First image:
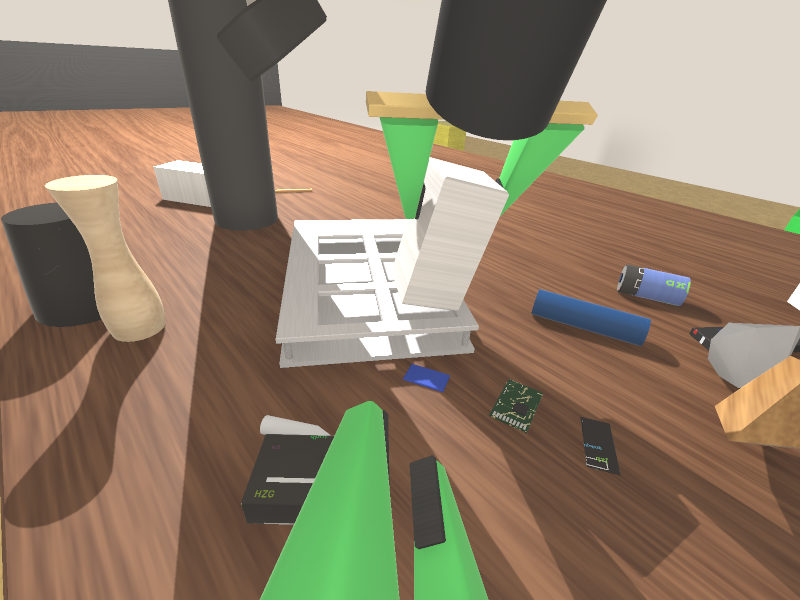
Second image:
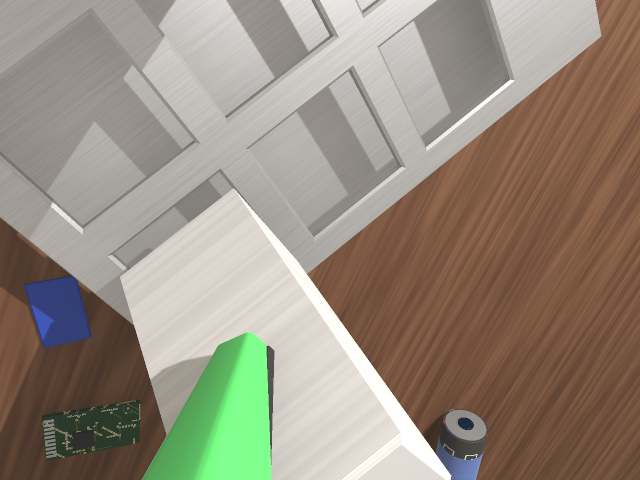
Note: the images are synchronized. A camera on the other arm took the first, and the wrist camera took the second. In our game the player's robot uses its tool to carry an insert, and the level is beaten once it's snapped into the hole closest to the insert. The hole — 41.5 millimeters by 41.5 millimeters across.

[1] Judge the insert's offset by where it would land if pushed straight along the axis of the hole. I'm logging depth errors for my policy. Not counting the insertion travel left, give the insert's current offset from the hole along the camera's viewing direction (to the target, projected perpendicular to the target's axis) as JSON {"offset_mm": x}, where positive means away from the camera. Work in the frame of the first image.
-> {"offset_mm": 1.2}
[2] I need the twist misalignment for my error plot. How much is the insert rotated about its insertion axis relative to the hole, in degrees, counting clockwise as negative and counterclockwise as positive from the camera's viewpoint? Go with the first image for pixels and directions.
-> 1.5°
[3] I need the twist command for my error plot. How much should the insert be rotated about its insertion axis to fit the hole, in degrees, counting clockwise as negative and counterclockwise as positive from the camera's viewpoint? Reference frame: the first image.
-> -1.5°
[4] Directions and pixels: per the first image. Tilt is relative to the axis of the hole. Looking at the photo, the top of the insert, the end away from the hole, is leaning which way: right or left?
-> right
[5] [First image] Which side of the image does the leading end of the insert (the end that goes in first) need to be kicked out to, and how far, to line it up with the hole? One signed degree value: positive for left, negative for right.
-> -13.2°
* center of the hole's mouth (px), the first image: (422, 301)
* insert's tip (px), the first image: (423, 291)
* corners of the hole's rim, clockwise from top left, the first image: (390, 288), (442, 286), (458, 316), (399, 319)
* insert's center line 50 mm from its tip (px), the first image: (446, 228)
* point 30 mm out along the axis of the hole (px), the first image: (426, 264)
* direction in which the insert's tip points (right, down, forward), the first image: [-0.28, 0.81, 0.52]
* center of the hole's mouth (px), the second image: (208, 257)
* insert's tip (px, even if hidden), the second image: (216, 265)
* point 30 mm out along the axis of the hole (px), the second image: (230, 304)
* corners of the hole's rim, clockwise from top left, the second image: (112, 256), (219, 172), (289, 258), (197, 332)
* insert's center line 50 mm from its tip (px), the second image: (279, 387)
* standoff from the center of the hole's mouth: 7.7 mm
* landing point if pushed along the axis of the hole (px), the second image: (211, 255)
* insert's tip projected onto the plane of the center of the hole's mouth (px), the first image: (422, 300)
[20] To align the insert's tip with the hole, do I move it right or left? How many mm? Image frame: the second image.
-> left, 1.2 mm
